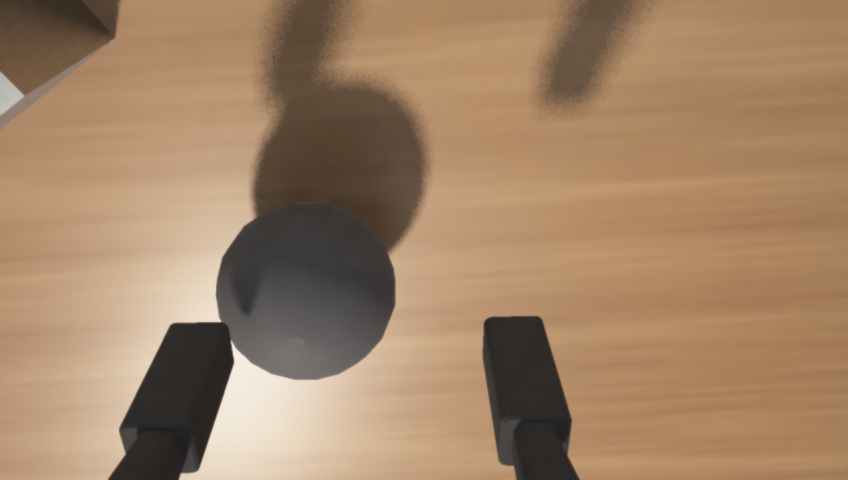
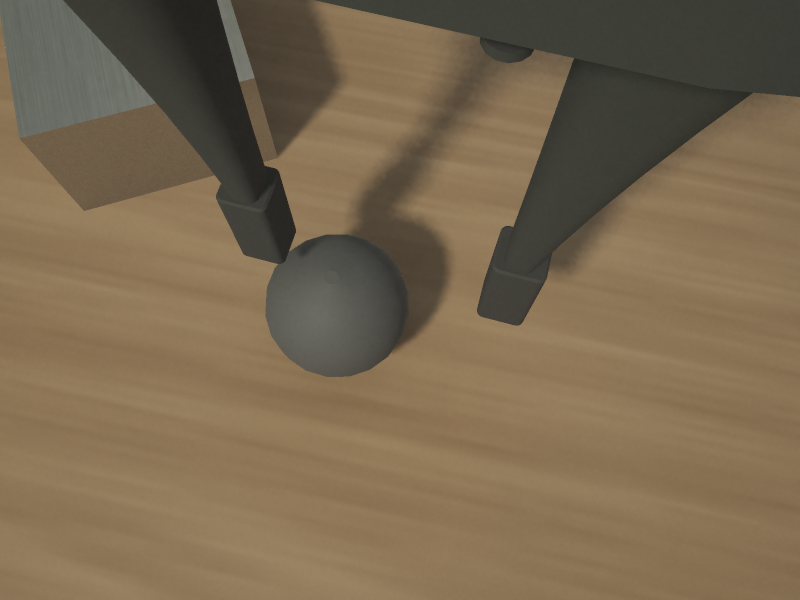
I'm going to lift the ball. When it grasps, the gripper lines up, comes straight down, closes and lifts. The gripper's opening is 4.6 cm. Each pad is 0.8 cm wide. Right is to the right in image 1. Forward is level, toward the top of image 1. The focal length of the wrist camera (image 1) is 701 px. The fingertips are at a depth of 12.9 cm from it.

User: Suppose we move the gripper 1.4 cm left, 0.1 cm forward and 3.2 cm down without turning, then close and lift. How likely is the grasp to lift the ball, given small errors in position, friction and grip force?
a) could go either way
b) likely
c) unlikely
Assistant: b

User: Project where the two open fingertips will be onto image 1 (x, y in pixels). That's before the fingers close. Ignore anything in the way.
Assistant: (199, 252) and (407, 248)

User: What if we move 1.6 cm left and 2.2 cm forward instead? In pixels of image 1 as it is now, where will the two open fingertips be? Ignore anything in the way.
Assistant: (121, 239) and (395, 234)
